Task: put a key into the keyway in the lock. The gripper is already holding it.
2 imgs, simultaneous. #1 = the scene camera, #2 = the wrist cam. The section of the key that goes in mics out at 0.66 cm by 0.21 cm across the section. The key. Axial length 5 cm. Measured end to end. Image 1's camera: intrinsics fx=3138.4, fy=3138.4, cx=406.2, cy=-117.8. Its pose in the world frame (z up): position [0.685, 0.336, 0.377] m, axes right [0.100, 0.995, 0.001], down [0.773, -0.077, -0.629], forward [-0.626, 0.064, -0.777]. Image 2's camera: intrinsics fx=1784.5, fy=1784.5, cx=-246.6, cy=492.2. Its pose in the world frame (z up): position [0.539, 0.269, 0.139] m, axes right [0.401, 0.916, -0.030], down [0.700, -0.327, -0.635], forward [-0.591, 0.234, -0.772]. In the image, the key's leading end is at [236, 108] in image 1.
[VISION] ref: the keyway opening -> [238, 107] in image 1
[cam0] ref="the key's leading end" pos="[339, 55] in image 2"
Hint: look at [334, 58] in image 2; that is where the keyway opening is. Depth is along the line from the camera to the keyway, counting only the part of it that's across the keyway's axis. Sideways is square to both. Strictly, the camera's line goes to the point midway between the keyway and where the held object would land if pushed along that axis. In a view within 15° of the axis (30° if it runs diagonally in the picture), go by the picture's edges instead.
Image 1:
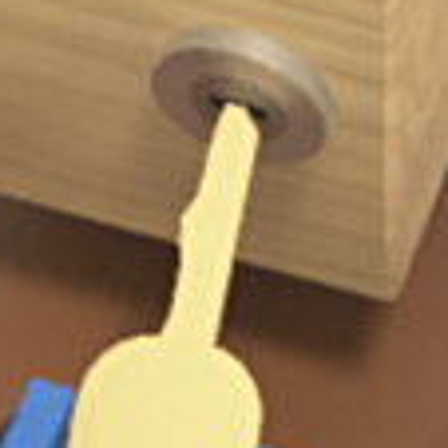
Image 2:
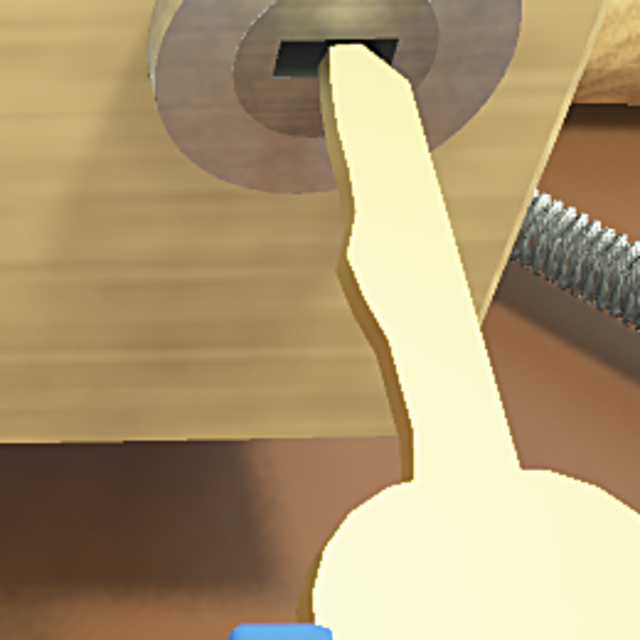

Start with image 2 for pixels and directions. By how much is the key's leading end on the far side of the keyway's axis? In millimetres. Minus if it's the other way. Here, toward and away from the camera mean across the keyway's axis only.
-0.6

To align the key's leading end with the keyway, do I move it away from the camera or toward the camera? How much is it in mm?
0.6 mm away

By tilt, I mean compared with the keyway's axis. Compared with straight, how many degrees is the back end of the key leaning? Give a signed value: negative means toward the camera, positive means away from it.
+20°

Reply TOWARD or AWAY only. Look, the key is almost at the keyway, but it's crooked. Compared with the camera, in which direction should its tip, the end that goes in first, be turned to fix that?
AWAY
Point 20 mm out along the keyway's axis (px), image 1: [179, 242]
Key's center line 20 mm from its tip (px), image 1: [201, 270]
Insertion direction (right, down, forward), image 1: [0.31, -0.74, 0.60]
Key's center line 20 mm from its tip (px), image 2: [418, 343]
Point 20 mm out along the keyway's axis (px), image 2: [408, 279]
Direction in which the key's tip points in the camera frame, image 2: [-0.12, -0.93, 0.35]
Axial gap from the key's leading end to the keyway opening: 0.6 mm
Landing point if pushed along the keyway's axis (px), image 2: [337, 49]
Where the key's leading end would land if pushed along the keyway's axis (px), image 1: [238, 104]
